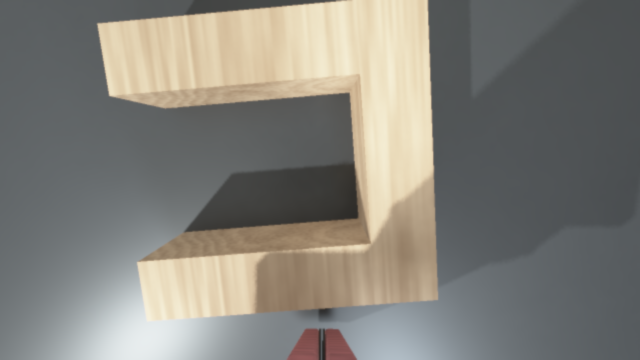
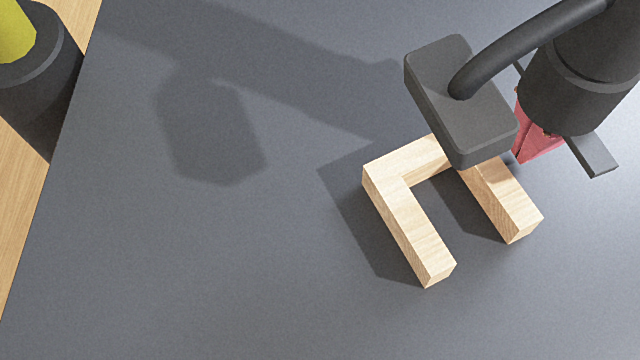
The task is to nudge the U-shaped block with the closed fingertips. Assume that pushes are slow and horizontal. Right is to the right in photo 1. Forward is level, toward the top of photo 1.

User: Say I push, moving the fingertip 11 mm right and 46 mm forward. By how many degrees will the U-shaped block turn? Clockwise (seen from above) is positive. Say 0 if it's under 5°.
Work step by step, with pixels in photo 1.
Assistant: The push goes from [322, 335] to [352, 220].
In photo 1, it goes mostly up.
The center of mass is at [305, 163].
The push's line passes right of the center of mass.
Pushing up, right of the center of mass, turns it counterclockwise.
Answer: -7
